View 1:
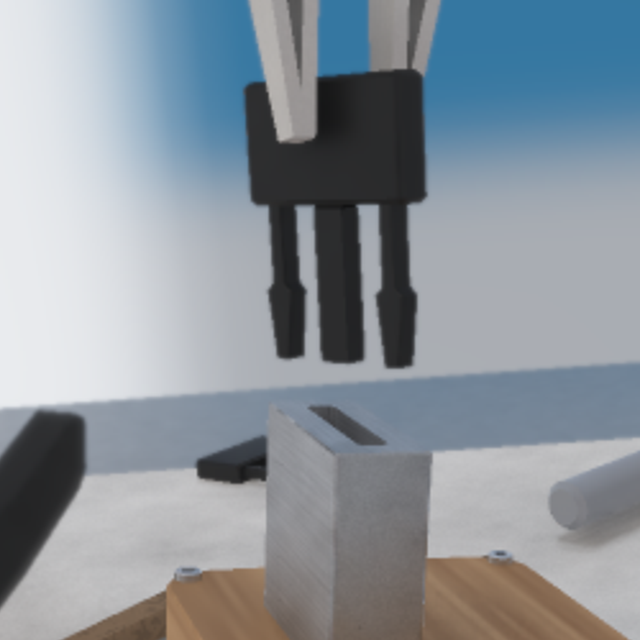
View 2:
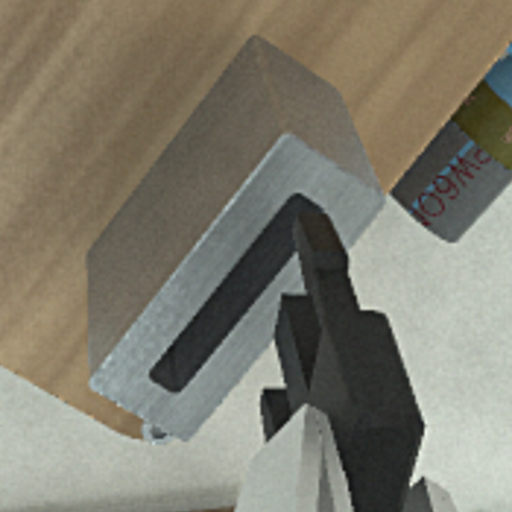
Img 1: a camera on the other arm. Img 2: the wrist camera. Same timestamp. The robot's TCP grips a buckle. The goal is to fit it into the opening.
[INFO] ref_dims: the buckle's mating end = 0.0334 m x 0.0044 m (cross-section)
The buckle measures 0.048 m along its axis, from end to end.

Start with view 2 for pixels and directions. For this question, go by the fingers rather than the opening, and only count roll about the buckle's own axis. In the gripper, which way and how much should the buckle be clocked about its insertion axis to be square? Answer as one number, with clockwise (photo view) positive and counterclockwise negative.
29°
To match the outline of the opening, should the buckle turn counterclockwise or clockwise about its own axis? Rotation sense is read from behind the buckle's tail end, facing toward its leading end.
Clockwise
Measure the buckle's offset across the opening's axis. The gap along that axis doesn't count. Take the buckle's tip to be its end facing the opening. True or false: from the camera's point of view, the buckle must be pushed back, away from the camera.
True
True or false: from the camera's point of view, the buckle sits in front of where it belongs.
True
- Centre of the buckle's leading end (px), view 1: [343, 362]
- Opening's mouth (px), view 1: [345, 424]
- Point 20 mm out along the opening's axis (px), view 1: [349, 315]
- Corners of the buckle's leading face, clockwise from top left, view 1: [275, 358], [293, 355], [415, 365], [397, 369]
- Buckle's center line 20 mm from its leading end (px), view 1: [337, 246]
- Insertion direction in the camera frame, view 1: [-0.04, 0.96, 0.29]
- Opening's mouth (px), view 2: [234, 296]
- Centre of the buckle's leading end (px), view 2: [293, 314]
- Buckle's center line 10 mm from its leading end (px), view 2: [305, 357]
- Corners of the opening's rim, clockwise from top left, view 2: [295, 189], [328, 211], [177, 396], [144, 377]
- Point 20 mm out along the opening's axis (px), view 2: [248, 369]
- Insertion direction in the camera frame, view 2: [0.00, -0.53, 0.85]
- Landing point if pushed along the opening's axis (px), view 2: [282, 270]
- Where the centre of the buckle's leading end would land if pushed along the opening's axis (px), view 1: [340, 432]
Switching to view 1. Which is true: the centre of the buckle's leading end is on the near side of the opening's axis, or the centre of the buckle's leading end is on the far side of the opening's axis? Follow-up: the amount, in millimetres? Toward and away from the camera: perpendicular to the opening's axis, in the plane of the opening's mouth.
Near side, 7 mm
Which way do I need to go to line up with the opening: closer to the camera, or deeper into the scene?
Deeper into the scene.
